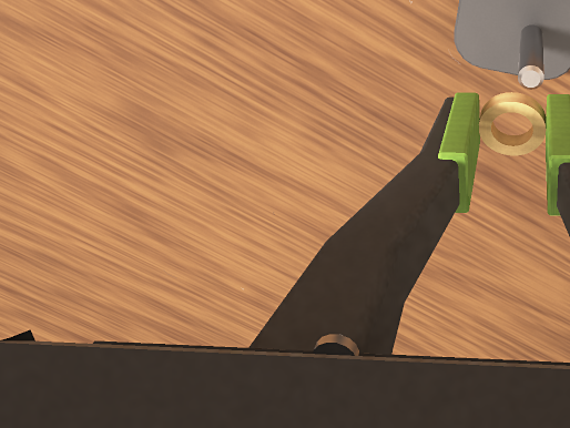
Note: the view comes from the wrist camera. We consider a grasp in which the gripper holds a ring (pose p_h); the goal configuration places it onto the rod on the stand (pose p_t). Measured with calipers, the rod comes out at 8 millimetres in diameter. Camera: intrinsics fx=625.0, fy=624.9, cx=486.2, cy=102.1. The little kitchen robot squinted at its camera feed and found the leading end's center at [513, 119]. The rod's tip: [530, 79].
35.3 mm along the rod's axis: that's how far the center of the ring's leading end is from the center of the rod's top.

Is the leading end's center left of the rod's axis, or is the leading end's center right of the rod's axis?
Left
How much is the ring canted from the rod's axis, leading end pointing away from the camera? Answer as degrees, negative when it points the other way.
-9.3
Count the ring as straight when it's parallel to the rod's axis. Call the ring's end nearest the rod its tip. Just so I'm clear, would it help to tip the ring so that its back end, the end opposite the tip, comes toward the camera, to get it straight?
Yes
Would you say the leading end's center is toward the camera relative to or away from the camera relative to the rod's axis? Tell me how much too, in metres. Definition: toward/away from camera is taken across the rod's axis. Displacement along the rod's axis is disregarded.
Toward, 0.0041 m
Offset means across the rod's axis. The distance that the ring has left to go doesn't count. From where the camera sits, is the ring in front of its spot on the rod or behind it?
in front
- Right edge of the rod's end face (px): [540, 79]
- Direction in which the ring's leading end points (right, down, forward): [0.10, -0.57, 0.82]
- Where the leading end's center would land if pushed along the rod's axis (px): [516, 65]
